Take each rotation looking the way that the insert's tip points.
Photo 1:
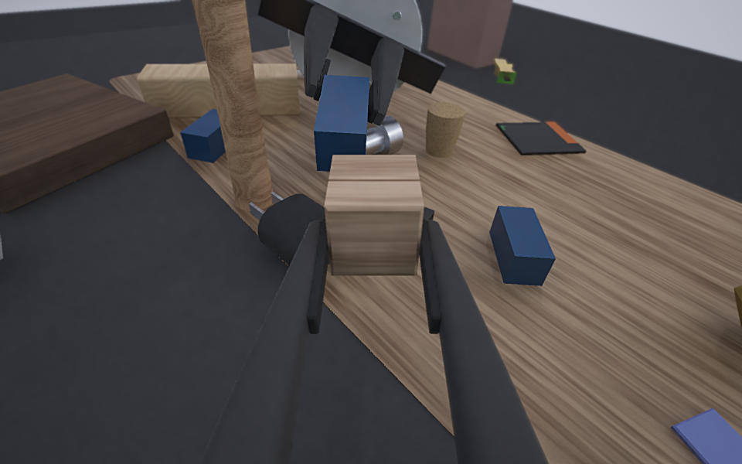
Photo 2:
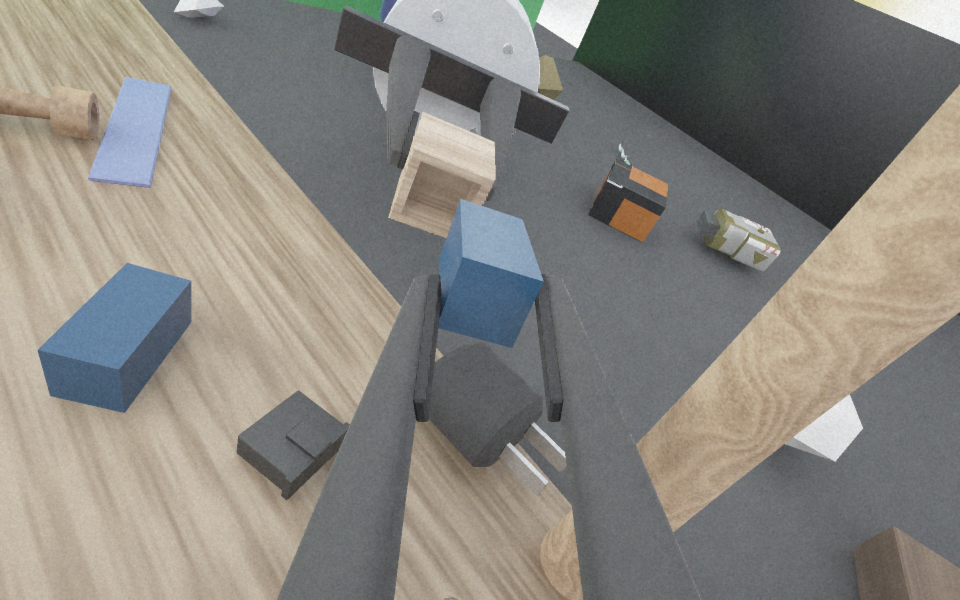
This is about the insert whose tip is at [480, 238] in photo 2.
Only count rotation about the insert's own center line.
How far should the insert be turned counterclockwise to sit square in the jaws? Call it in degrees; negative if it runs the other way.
20.3
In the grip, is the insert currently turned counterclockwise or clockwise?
clockwise
